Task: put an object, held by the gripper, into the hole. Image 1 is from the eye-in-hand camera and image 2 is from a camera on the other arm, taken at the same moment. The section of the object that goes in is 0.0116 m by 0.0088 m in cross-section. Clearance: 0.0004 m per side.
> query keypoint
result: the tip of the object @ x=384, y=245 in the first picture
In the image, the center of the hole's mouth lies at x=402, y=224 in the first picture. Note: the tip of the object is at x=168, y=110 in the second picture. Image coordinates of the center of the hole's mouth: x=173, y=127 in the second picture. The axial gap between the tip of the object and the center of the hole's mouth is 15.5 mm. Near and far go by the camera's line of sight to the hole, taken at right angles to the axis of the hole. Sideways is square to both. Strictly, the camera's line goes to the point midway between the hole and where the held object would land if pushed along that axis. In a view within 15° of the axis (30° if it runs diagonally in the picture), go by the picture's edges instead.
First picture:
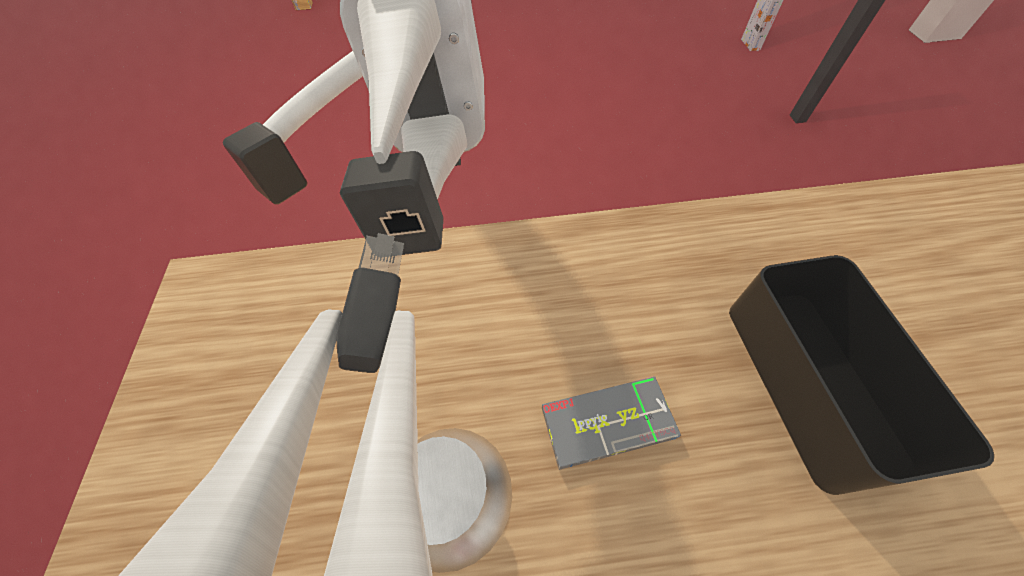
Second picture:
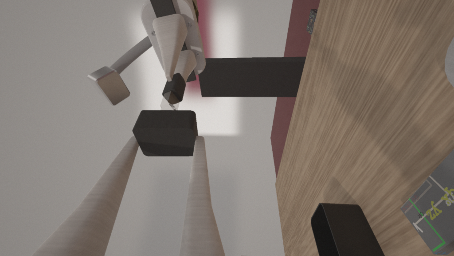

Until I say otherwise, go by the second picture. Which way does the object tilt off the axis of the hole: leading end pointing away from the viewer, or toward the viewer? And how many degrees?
2° away
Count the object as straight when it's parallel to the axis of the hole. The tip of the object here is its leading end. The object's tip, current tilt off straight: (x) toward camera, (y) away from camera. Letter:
y
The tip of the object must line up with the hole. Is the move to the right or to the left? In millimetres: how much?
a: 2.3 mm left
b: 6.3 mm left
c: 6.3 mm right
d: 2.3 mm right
c
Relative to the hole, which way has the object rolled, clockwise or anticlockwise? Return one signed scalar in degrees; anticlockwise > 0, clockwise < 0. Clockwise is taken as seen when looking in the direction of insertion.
-26
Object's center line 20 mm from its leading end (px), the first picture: x=373, y=295
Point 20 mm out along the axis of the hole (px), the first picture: x=396, y=266
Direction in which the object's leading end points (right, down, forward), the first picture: [-0.02, -0.80, 0.60]
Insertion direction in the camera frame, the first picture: [-0.05, -0.79, 0.61]
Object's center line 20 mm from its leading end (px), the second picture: x=173, y=93
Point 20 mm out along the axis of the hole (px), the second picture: x=177, y=108
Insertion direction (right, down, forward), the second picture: [0.03, 0.71, -0.70]
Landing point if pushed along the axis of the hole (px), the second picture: x=164, y=124
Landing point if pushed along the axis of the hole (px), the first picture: x=390, y=213
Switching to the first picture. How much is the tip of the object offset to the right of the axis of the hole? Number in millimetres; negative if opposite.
-4.6
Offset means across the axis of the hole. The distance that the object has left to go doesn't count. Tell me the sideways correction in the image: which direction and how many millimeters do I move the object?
Right, 4.6 mm
